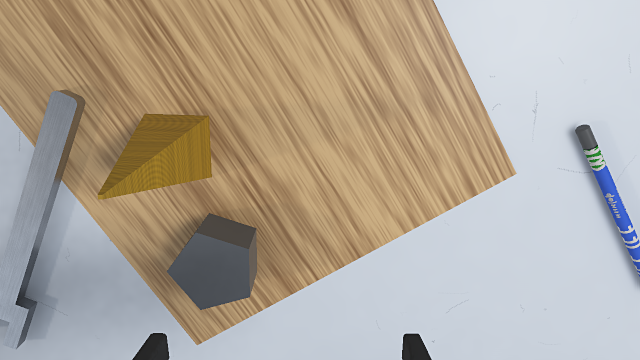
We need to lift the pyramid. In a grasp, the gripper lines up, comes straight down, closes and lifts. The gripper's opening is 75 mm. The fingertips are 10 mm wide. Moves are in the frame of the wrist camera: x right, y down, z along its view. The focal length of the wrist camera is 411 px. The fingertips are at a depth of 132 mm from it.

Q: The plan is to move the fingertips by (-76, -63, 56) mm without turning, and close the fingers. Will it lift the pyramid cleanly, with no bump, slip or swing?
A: Yes

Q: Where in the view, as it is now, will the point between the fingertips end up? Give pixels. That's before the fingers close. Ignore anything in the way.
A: (129, 160)

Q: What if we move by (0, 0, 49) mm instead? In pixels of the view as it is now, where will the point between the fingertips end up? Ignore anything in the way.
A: (294, 301)
